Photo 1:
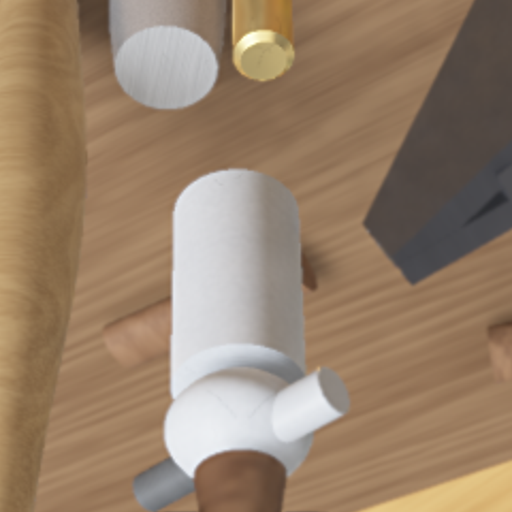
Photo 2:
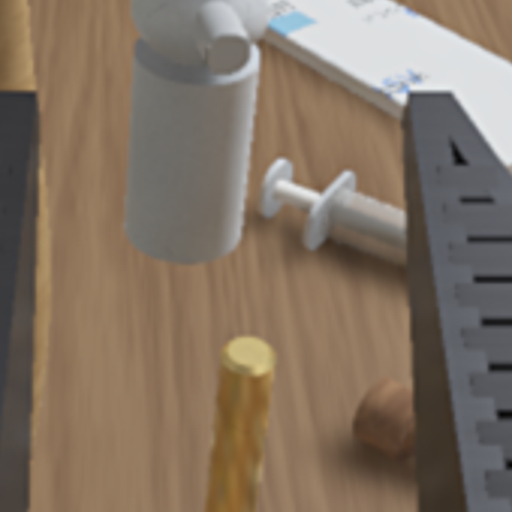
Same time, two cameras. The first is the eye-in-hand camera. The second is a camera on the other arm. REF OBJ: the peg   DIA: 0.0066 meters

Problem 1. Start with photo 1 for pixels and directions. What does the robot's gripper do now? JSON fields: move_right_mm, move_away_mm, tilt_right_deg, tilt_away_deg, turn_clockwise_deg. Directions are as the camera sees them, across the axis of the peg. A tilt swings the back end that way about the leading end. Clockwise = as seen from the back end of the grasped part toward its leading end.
{"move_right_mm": 3.3, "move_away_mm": -11.6, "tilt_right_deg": 0, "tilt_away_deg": 0, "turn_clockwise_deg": 0}
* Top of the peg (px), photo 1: (263, 61)
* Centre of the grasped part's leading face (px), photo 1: (236, 214)
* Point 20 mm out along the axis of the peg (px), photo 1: (267, 195)
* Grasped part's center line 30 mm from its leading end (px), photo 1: (239, 434)
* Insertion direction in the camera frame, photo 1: [0.00, -0.86, 0.51]
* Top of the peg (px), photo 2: (248, 351)
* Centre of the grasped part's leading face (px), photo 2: (182, 230)
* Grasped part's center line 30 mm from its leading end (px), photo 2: (200, 5)
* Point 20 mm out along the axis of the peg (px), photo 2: (265, 214)
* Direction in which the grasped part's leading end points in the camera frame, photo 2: [-0.07, 0.83, 0.56]
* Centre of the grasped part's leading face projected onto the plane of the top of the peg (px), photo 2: (176, 301)
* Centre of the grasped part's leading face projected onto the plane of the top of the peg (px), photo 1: (235, 144)

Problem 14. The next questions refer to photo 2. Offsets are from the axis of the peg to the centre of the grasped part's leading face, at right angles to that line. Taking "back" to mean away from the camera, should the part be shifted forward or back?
forward

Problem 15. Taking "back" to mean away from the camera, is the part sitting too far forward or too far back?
too far back
